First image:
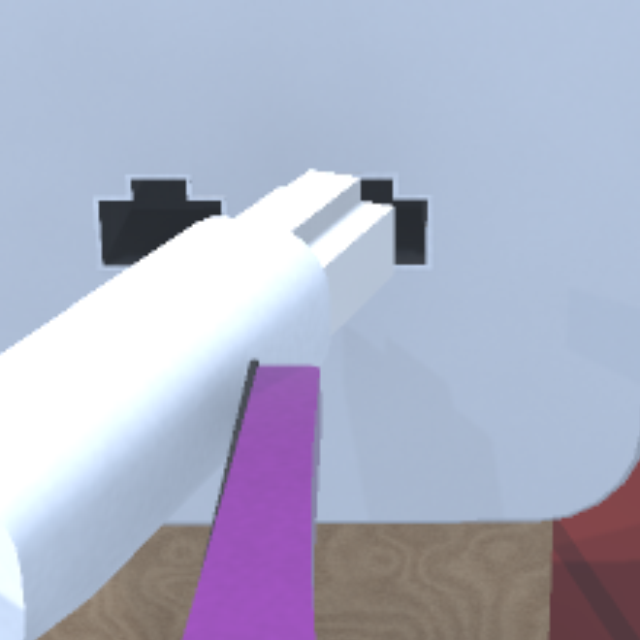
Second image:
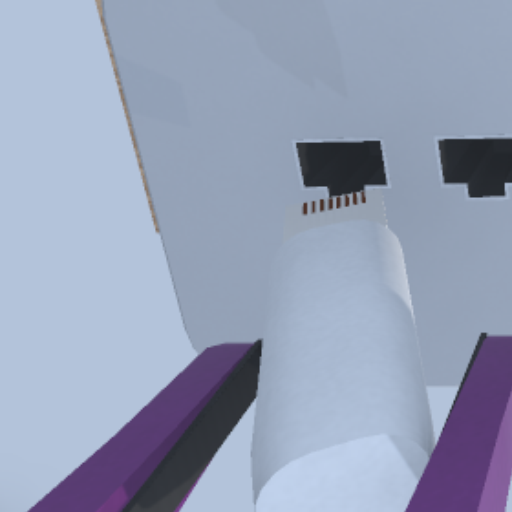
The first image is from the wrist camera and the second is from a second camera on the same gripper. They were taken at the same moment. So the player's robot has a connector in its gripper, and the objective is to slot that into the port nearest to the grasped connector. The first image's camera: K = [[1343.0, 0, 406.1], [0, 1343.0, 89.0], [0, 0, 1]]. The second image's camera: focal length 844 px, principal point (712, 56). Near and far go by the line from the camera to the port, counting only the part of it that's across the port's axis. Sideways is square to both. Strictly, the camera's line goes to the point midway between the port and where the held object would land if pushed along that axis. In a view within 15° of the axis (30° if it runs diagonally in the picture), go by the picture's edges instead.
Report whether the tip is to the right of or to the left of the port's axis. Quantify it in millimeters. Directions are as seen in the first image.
left, 3 mm

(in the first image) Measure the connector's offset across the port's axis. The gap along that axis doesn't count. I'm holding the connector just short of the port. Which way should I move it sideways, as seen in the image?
Right.

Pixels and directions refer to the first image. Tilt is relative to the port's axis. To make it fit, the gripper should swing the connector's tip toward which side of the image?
Left

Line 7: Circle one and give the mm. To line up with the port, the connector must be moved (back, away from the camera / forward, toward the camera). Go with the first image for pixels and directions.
Back, away from the camera, 4 mm

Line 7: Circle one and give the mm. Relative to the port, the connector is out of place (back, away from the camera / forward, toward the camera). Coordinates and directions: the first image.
Forward, toward the camera, 4 mm

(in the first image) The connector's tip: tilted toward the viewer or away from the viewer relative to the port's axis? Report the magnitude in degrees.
toward, 2°

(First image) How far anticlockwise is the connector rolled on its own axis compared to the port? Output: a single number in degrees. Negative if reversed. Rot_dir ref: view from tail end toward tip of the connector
0
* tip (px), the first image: (337, 229)
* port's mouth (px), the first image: (366, 232)
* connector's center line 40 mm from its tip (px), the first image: (65, 453)
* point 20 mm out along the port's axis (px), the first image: (362, 326)
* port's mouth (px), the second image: (342, 164)
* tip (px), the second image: (338, 218)
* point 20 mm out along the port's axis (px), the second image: (271, 237)
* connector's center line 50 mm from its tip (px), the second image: (349, 487)
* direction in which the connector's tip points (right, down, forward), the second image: [-0.40, -0.27, 0.87]
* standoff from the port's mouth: 9 mm
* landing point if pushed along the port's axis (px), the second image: (363, 188)
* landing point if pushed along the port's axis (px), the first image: (340, 195)
